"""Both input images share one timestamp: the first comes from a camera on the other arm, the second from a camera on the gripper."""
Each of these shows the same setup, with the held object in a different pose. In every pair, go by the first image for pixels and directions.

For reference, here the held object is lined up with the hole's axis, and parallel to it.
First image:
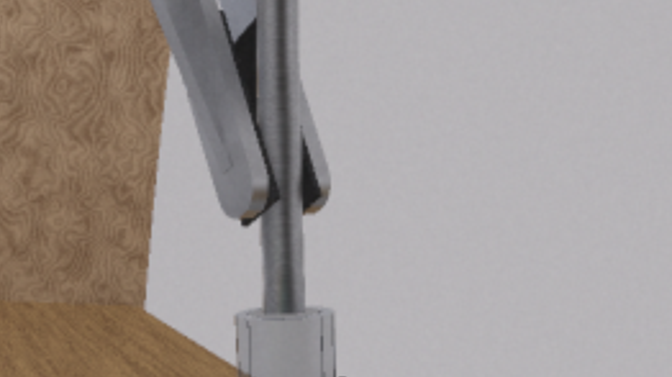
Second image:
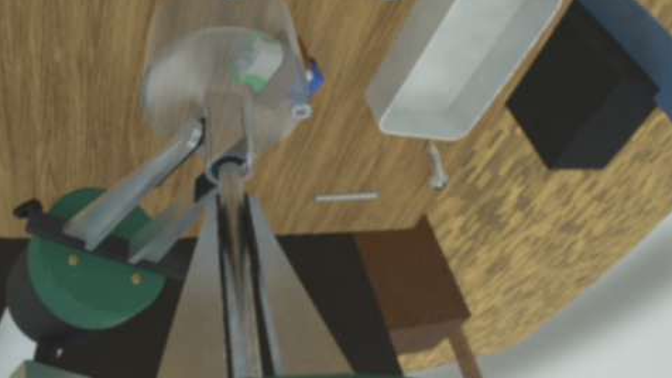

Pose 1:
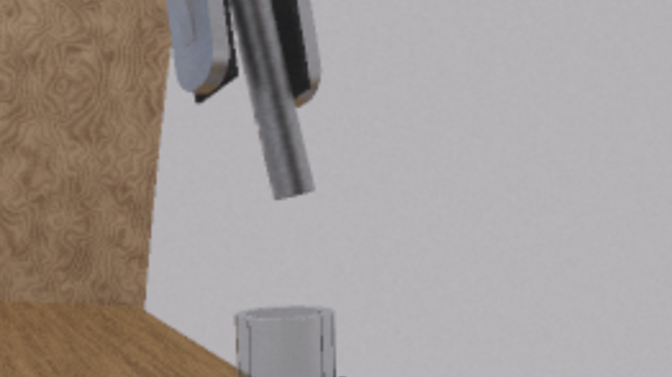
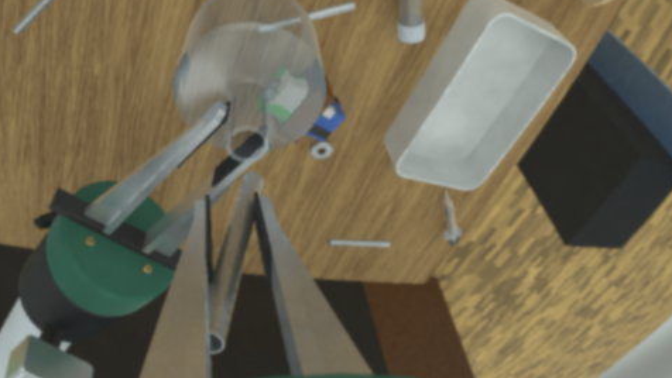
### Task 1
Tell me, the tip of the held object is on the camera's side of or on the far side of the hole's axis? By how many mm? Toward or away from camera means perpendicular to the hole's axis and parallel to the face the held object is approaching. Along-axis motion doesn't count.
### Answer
far side, 0.8 mm
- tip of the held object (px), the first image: [295, 195]

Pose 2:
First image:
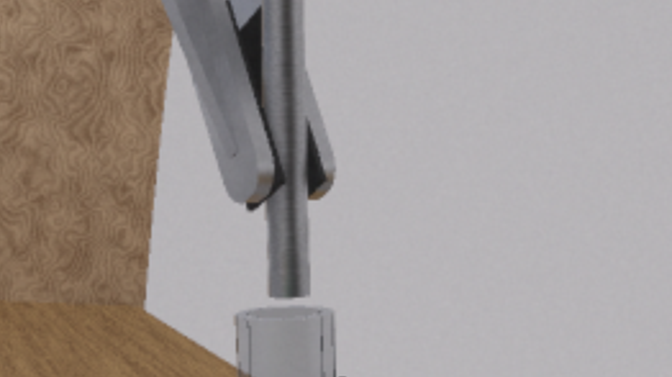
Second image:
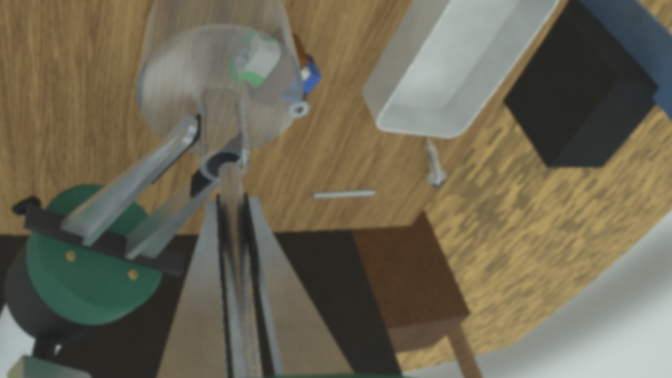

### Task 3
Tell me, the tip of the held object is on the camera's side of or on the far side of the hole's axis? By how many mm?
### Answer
far side, 1.4 mm
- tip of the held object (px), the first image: [289, 295]

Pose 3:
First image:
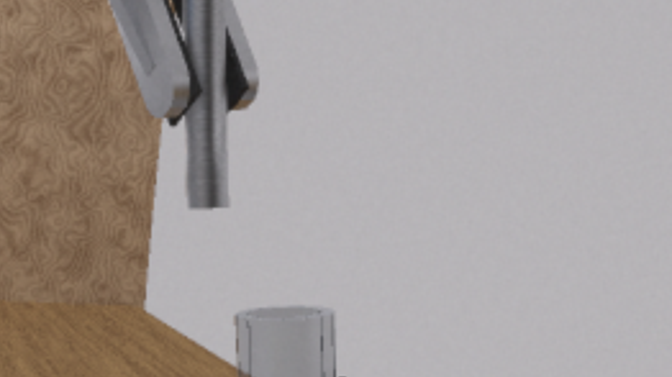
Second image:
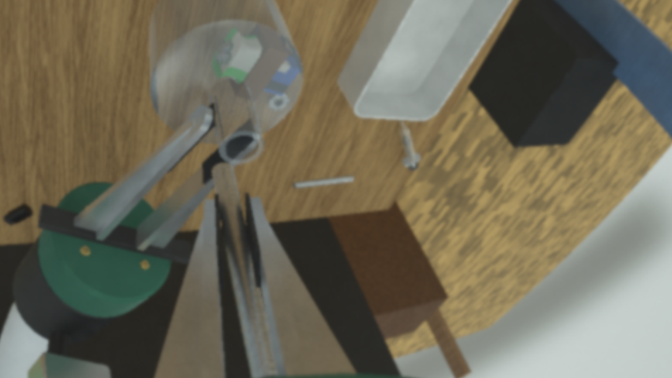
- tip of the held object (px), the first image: [208, 207]

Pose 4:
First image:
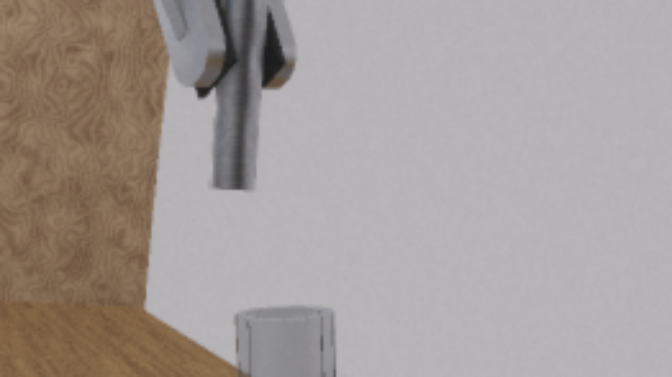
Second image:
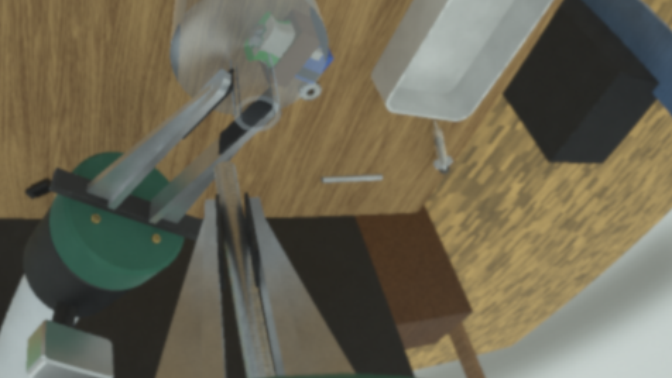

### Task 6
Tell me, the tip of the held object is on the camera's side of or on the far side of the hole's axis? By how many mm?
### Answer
camera's side, 10.9 mm
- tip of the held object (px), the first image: [232, 189]
